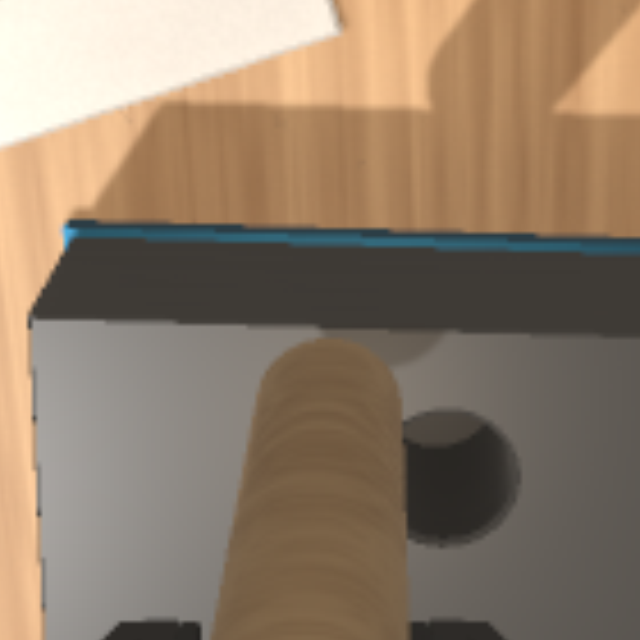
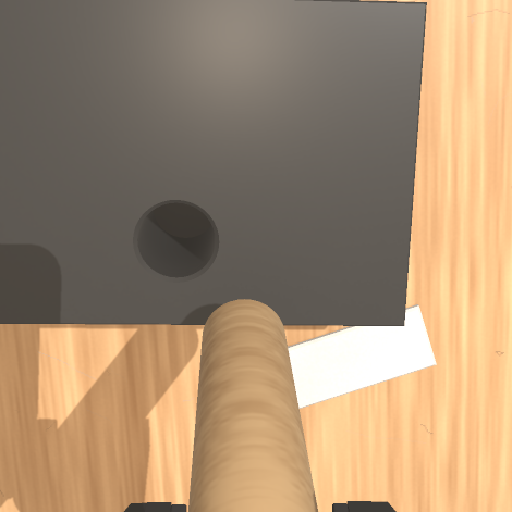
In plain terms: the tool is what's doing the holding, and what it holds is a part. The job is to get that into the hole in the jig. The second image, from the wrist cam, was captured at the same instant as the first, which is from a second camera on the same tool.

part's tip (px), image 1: [328, 409]
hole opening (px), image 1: [445, 479]
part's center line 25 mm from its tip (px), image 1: [321, 503]
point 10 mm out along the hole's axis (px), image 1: [449, 515]
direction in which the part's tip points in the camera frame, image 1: [0.04, -0.44, 0.89]
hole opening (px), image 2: [176, 241]
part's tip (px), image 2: [243, 338]
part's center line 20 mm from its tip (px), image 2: [246, 395]
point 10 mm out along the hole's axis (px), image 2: [172, 257]
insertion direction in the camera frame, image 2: [-0.05, -0.21, 0.98]
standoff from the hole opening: 15.0 mm
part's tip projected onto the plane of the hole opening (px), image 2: [242, 307]
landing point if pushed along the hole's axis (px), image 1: [331, 360]
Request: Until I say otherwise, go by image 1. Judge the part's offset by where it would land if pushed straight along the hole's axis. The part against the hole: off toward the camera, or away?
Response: toward the camera
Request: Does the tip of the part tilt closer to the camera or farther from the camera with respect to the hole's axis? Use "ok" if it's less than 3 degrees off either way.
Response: ok
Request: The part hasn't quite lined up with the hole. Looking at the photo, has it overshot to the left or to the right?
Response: It has overshot to the left.
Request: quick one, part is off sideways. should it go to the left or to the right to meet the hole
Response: to the right
